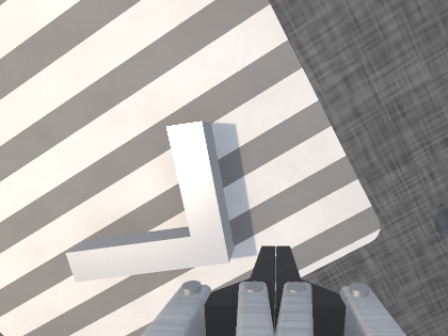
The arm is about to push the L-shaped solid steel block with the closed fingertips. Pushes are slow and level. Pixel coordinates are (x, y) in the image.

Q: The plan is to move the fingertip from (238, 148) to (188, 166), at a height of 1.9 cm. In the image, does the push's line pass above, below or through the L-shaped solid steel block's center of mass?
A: Above it

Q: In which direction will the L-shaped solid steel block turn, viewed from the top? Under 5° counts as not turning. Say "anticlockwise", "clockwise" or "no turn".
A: anticlockwise
